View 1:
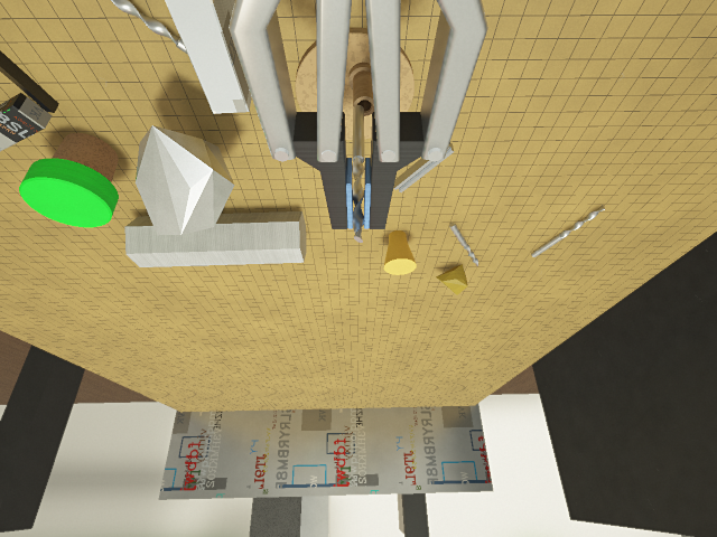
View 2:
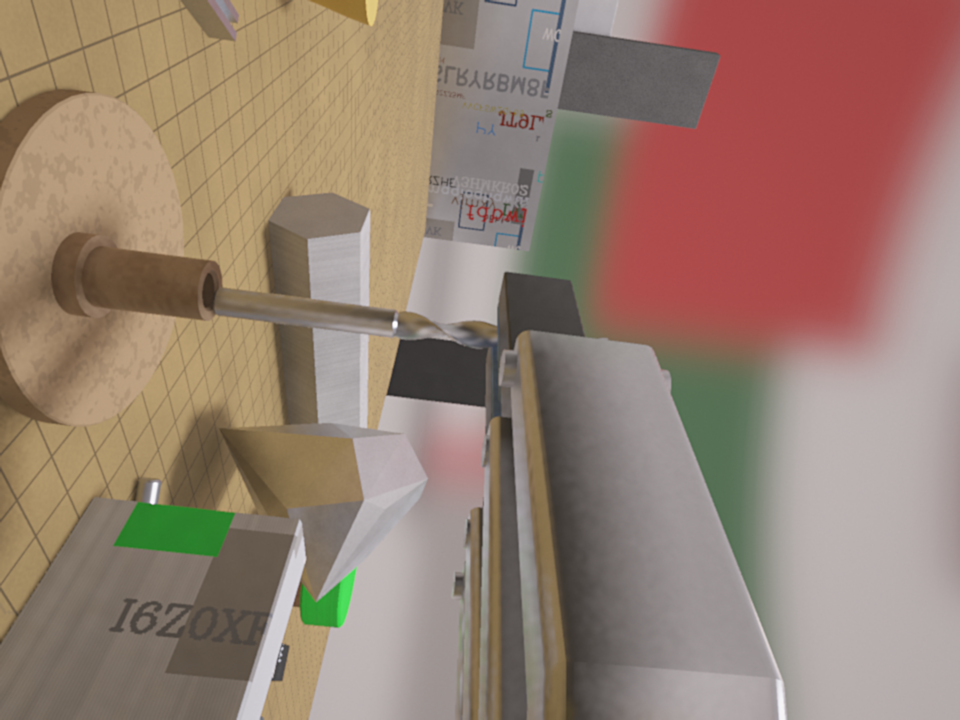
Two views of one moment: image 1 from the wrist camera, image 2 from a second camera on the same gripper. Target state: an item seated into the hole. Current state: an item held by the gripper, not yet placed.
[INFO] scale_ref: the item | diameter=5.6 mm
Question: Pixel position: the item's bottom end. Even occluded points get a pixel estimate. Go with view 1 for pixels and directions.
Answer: (358, 109)
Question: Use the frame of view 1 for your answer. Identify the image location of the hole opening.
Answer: (364, 106)
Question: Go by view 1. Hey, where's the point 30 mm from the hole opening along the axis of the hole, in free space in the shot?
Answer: (366, 149)
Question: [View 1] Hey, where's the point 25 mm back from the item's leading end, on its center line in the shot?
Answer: (358, 145)
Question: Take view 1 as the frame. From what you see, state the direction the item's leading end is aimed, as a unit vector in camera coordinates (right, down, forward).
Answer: [0.00, -0.88, 0.48]
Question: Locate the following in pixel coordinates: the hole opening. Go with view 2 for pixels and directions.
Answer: (210, 290)
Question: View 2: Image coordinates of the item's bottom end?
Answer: (216, 301)
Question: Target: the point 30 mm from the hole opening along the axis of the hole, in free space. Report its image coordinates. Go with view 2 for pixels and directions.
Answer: (371, 311)
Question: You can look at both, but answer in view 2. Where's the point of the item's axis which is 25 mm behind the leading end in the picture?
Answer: (348, 317)
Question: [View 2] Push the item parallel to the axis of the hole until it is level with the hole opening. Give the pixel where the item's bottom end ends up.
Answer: (215, 300)
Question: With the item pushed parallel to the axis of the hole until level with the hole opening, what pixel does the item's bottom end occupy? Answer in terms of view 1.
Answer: (358, 108)
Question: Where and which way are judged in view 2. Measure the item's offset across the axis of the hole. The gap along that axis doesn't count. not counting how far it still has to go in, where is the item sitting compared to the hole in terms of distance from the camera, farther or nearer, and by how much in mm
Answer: farther, 3 mm
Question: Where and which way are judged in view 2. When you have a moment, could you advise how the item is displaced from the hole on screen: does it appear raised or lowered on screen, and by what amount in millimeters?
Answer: Lowered, 2 mm
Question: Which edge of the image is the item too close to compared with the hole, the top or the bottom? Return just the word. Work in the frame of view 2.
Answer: bottom
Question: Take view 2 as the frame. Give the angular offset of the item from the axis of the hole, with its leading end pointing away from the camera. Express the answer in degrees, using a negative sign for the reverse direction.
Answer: -2
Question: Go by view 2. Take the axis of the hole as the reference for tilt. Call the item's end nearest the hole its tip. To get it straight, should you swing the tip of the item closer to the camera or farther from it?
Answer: farther
